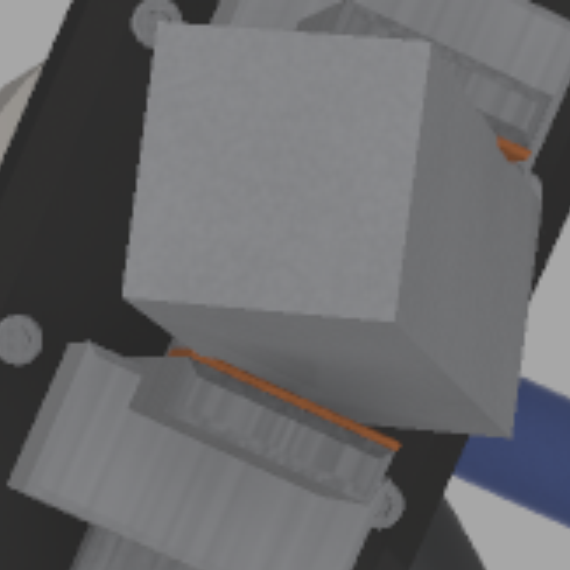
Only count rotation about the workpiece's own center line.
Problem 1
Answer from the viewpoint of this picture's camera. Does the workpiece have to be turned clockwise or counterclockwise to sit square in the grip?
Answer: clockwise
